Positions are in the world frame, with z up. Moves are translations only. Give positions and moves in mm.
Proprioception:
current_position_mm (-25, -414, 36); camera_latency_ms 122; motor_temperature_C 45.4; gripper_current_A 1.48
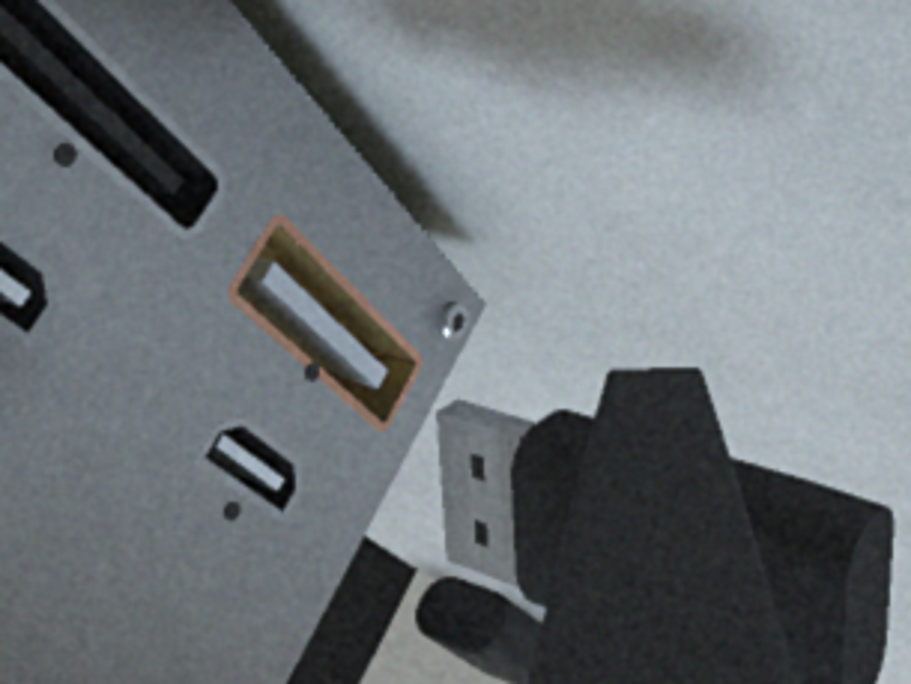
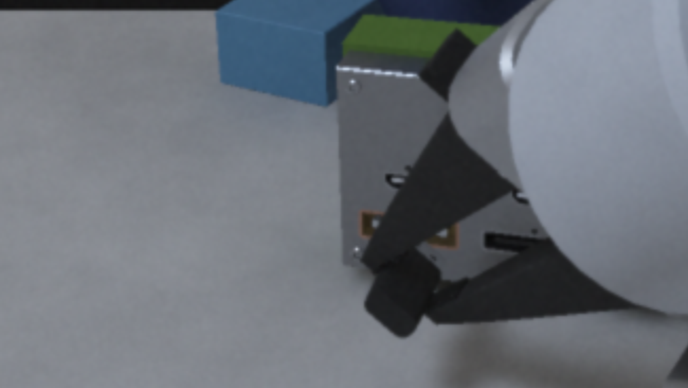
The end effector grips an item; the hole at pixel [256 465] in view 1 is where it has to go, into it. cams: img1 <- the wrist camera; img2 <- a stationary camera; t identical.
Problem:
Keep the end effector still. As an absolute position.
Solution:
(-25, -414, 36)
